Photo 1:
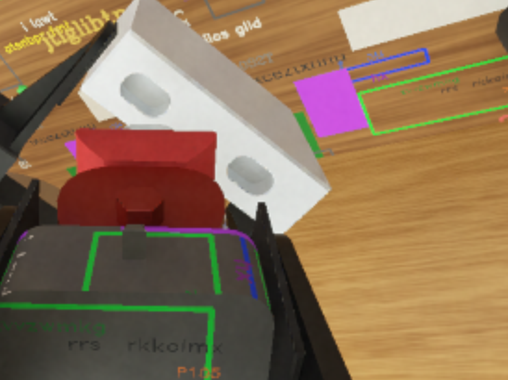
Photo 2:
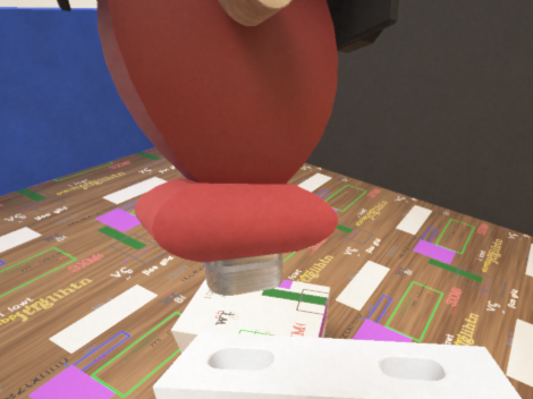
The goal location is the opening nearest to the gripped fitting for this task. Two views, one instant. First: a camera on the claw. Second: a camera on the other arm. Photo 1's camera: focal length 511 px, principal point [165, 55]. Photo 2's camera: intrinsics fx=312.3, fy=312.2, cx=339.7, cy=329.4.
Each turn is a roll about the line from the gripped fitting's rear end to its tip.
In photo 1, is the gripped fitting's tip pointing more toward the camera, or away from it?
away
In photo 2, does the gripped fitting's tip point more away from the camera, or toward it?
away
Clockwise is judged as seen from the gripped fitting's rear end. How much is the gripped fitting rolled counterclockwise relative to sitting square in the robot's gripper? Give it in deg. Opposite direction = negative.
+4
